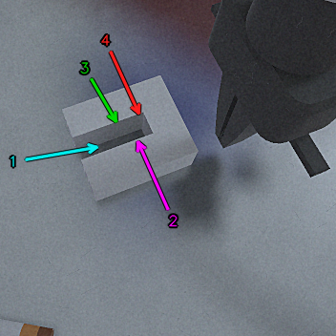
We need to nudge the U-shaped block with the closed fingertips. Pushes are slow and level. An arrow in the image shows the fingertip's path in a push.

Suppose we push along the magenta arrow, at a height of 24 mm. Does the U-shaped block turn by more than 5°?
No
